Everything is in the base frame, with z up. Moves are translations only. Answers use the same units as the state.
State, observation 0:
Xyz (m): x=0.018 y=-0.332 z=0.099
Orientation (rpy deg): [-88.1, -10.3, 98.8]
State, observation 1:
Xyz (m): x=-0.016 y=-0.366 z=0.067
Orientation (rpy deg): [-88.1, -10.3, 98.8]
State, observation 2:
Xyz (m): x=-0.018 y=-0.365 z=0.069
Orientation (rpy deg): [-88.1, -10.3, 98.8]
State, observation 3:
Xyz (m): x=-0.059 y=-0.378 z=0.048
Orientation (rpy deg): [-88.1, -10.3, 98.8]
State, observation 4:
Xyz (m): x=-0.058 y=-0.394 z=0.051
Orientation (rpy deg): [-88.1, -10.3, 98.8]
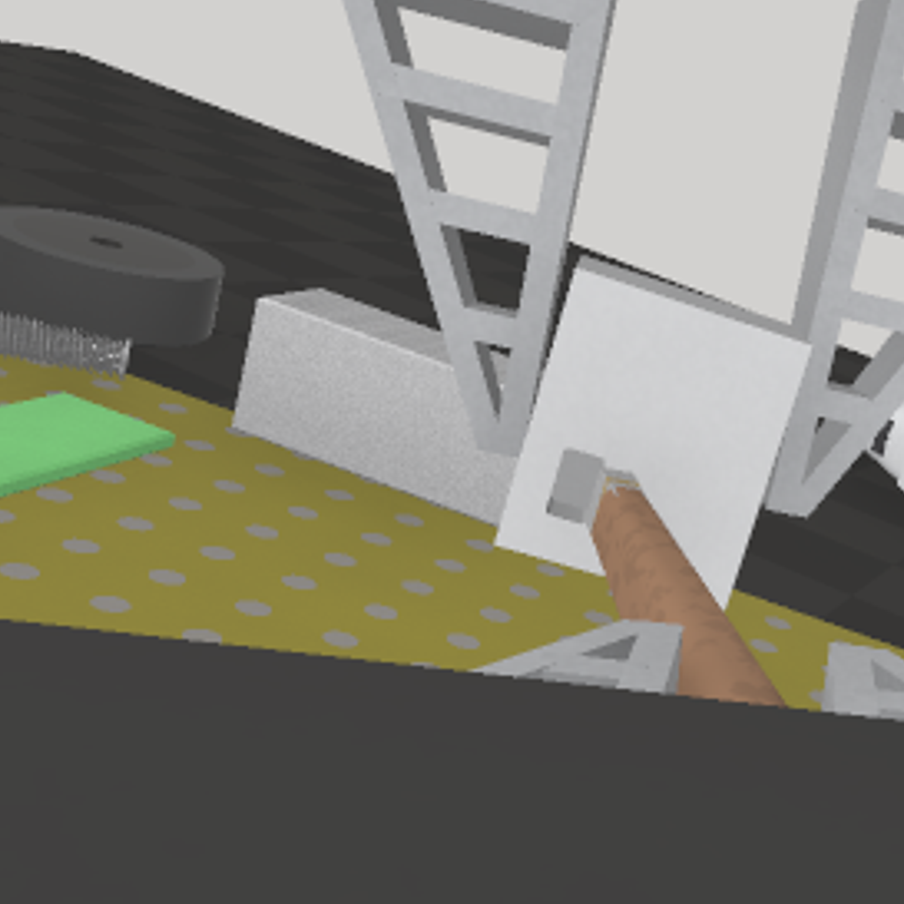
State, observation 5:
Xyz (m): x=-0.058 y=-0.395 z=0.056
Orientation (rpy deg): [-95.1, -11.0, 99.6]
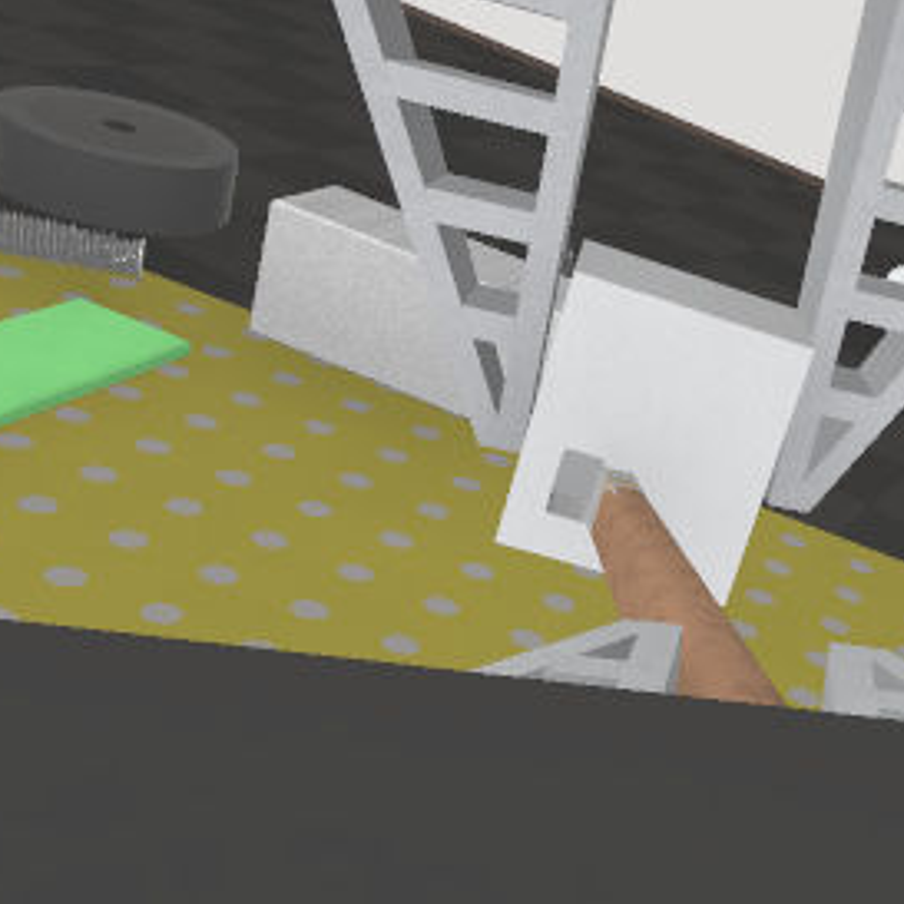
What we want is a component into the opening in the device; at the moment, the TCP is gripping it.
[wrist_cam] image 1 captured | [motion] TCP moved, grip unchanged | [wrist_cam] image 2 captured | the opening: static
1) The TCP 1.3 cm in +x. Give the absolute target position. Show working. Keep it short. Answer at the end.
Now at x=-0.058 y=-0.395 z=0.056
Move by x=0.013 y=0.000 z=0.000
x: -0.058 + 0.013 = -0.045
y: -0.395 + 0.000 = -0.395
z: 0.056 + 0.000 = 0.056
=> x=-0.045 y=-0.395 z=0.056
